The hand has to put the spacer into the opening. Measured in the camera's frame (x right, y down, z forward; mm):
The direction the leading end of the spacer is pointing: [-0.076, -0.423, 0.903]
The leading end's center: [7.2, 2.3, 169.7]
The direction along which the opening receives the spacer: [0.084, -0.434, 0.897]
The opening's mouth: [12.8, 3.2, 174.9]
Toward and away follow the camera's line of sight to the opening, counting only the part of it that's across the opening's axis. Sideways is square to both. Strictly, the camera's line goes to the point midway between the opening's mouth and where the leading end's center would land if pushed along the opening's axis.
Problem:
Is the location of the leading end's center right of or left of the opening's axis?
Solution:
Left
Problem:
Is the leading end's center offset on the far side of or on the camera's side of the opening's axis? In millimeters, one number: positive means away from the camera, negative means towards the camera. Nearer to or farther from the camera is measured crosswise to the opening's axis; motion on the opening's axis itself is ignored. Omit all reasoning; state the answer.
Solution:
-2.9
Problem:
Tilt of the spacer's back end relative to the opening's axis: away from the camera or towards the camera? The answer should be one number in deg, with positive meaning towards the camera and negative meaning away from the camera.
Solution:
+1
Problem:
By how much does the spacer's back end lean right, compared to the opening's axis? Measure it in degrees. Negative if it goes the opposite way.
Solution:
+9
